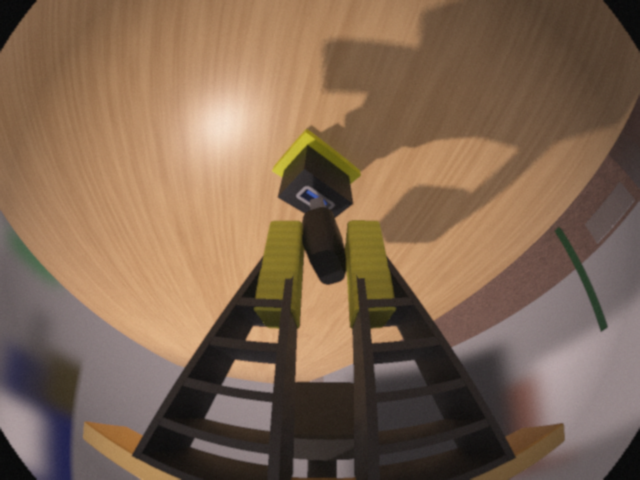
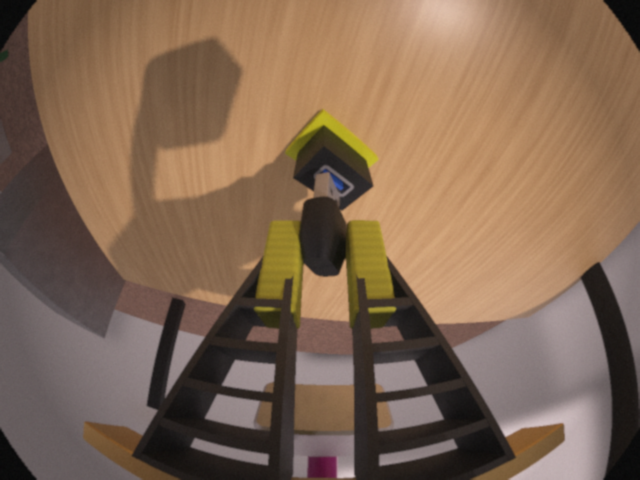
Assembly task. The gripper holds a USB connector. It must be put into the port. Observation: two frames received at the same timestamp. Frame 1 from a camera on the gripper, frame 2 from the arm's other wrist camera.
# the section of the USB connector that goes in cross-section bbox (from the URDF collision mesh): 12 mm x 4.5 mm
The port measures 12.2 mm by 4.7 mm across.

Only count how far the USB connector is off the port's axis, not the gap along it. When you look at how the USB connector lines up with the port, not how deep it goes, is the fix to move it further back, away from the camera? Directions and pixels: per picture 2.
Yes
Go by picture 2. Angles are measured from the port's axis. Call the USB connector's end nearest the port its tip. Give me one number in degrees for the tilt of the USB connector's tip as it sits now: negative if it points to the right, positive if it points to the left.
-4°
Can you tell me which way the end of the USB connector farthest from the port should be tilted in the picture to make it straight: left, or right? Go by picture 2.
Right
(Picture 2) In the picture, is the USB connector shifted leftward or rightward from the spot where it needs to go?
It's shifted leftward.
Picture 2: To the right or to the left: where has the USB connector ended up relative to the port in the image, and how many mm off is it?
To the left, 2.0 mm
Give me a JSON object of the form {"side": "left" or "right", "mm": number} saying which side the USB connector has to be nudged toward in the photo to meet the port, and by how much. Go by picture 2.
{"side": "right", "mm": 2.0}
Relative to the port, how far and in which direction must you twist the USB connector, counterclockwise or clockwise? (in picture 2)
Twist it 30° counterclockwise.
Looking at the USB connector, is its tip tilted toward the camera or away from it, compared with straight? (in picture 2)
toward
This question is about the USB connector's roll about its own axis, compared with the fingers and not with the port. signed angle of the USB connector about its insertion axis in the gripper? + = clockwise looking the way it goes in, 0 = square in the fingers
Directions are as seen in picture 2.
-19°
